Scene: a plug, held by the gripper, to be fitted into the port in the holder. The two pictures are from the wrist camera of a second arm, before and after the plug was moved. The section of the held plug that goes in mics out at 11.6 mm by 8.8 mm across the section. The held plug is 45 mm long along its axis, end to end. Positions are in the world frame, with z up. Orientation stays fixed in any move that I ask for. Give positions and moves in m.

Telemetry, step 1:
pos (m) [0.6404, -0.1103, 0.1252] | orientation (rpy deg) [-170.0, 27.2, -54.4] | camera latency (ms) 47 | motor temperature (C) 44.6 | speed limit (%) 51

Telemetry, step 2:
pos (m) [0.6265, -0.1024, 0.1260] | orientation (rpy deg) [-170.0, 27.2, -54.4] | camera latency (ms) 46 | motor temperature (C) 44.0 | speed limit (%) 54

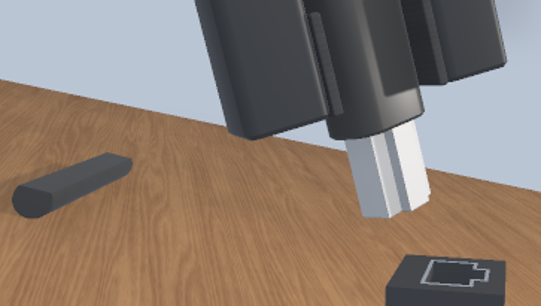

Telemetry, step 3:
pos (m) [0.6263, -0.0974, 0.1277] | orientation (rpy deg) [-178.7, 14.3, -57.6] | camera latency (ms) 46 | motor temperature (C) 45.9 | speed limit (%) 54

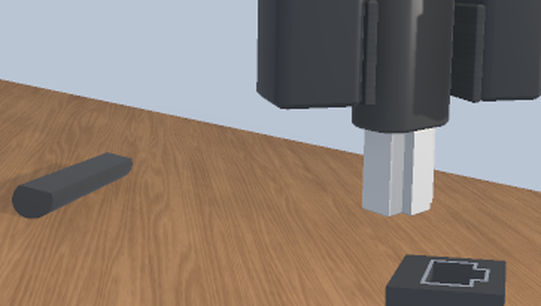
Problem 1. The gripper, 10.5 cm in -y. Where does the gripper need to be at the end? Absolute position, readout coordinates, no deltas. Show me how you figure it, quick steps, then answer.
Now at [0.6263, -0.0974, 0.1277]
Move by [0.0000, -0.1050, 0.0000]
x: 0.6263 + 0.0000 = 0.6263
y: -0.0974 - 0.1050 = -0.2024
z: 0.1277 + 0.0000 = 0.1277
Answer: [0.6263, -0.2024, 0.1277]
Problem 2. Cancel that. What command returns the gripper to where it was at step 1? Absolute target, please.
[0.6404, -0.1103, 0.1252]
